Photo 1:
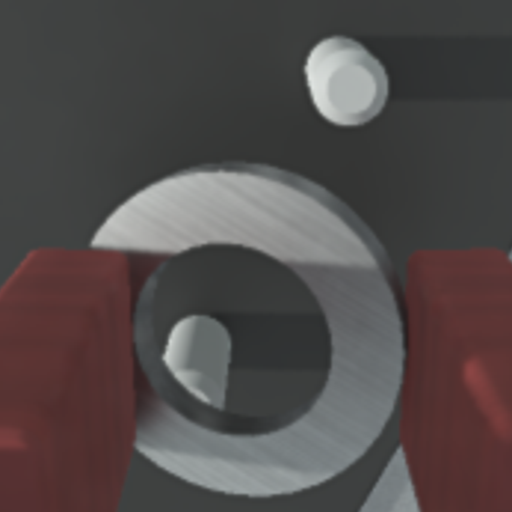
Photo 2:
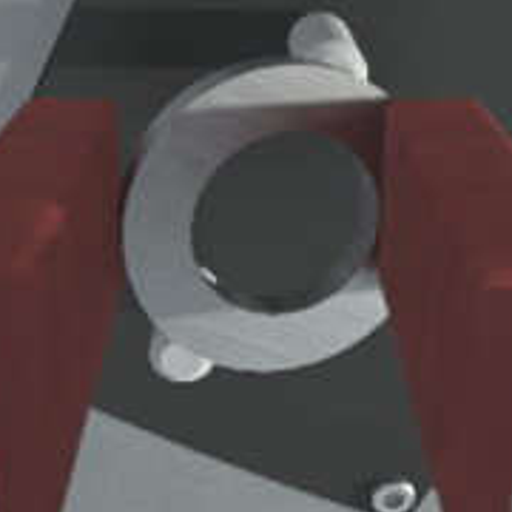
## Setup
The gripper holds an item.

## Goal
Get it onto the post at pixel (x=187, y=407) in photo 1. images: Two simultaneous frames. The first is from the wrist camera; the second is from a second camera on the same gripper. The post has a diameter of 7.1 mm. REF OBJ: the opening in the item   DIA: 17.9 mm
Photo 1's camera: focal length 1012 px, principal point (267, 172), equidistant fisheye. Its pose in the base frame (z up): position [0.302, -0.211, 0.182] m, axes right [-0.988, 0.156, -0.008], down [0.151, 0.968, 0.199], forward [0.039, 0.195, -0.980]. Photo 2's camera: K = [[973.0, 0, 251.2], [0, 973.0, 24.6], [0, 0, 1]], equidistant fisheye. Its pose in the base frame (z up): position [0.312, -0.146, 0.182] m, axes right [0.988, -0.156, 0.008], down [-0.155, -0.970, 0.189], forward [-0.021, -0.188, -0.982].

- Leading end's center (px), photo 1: (244, 325)
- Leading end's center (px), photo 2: (273, 210)
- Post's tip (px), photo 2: (333, 79)
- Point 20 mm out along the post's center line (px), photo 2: (356, 141)
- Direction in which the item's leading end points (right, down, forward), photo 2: [-0.27, -0.16, 0.95]
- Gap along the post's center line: 6.6 mm
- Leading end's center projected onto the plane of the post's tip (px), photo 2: (271, 186)
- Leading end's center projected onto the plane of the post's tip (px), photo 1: (246, 302)

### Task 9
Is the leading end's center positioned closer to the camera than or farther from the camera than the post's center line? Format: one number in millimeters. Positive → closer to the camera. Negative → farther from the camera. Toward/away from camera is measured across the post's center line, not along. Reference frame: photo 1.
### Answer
11.9

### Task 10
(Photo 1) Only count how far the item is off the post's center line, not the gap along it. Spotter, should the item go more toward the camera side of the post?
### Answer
No

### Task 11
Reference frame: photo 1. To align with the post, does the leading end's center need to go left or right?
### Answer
Left

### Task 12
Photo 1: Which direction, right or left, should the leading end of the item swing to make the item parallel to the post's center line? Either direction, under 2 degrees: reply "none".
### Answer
Left

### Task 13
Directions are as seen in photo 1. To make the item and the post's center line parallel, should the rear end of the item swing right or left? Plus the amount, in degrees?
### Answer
Right, 15 degrees

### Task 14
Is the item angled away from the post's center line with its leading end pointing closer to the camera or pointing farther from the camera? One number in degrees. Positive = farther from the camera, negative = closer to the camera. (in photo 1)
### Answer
-4
